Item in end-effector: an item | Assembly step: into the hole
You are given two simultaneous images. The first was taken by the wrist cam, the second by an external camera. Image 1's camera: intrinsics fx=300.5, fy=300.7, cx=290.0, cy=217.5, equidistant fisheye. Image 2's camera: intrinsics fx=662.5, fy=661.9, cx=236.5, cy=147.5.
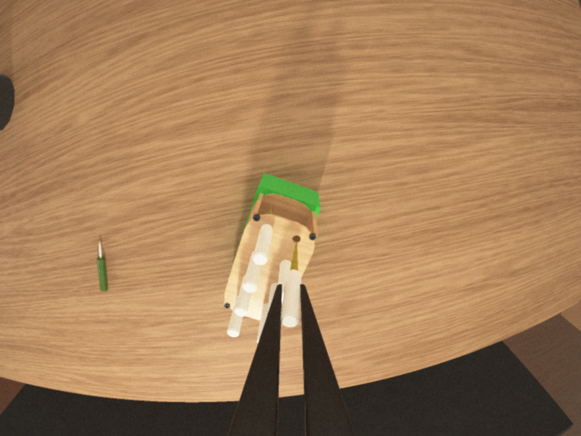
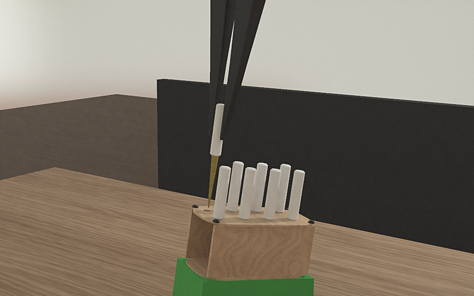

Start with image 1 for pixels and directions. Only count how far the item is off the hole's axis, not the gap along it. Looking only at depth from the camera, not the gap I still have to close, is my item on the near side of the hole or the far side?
It's on the far side.
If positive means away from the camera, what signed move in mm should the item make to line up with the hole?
-1.3 mm
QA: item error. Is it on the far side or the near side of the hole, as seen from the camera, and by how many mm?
Far side, 1.3 mm
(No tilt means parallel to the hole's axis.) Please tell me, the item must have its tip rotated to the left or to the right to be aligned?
To the left.
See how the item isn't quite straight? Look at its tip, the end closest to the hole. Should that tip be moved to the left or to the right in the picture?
Left
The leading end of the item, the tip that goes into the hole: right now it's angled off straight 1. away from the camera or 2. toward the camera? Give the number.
1
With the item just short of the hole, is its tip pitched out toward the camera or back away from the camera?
Back away from the camera
